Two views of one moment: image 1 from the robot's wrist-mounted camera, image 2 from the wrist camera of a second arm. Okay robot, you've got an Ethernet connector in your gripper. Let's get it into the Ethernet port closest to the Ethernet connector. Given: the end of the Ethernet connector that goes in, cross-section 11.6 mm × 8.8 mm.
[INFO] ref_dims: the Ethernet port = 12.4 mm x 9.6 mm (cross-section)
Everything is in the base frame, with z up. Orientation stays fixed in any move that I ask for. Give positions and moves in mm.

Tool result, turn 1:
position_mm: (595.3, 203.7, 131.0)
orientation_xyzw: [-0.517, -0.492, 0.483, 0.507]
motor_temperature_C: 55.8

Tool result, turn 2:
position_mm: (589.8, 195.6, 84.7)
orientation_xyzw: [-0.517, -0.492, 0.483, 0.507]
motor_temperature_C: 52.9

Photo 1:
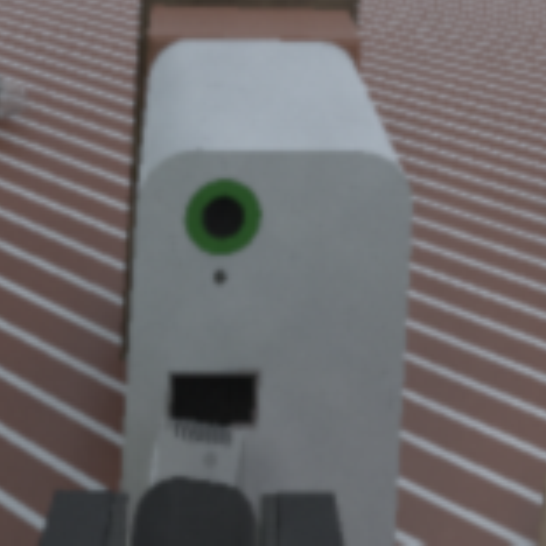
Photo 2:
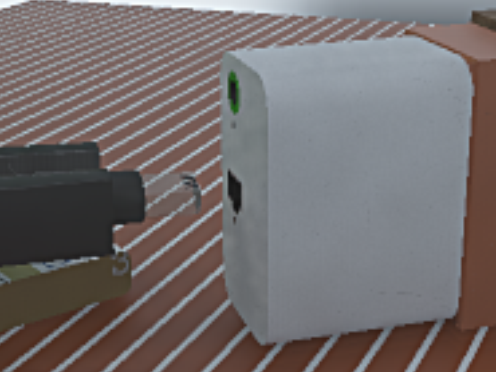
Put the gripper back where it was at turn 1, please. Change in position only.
(5.5, 8.1, 46.3)
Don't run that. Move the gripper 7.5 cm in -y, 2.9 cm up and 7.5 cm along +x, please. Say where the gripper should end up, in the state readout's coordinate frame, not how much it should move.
(664.8, 120.6, 113.7)
